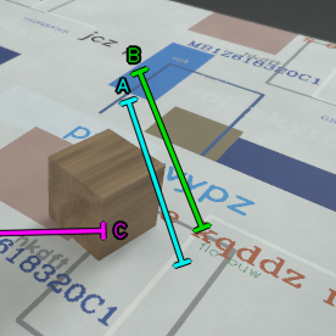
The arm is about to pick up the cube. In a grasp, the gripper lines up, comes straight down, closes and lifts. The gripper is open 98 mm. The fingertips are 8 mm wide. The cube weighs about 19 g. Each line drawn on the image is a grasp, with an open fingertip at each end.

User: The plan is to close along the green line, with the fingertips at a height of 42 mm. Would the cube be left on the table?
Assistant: Yes
